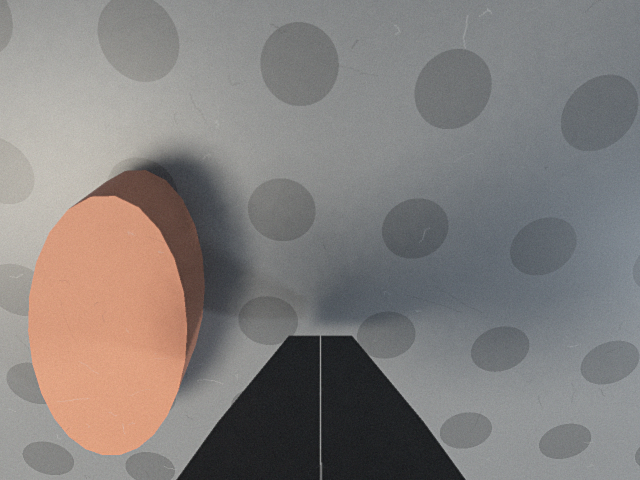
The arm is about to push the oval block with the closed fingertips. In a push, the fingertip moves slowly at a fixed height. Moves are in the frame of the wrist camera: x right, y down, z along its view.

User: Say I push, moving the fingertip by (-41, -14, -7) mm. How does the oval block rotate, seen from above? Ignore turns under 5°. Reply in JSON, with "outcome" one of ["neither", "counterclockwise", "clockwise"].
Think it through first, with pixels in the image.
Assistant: The push goes from (320, 344) to (149, 293).
In the image, it goes mostly left.
The center of mass is at (122, 323).
The push's line passes above the center of mass.
Pushing left, above the center of mass, turns it counterclockwise.
Answer: {"outcome": "counterclockwise"}
